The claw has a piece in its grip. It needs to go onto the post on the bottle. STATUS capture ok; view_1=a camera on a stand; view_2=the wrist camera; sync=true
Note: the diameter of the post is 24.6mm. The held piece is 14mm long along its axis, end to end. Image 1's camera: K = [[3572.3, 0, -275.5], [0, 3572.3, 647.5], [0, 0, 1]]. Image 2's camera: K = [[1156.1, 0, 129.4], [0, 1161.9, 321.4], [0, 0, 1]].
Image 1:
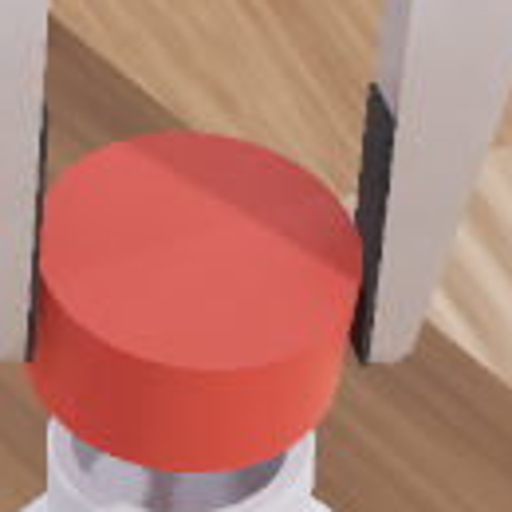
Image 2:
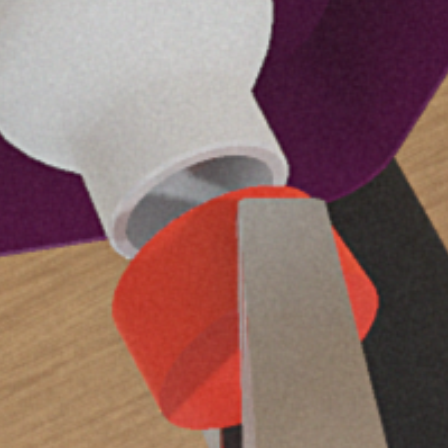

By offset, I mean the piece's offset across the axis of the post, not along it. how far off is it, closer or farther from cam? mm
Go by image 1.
farther, 1 mm
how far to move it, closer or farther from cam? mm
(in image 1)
closer, 1 mm
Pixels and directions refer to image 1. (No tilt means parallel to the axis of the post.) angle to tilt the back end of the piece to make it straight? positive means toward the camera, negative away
-3.5°
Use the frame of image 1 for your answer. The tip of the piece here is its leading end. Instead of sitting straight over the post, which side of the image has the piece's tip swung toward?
Left
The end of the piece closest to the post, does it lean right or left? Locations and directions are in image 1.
It leans left.
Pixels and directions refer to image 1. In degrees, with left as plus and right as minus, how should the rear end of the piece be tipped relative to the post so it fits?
+6.1°
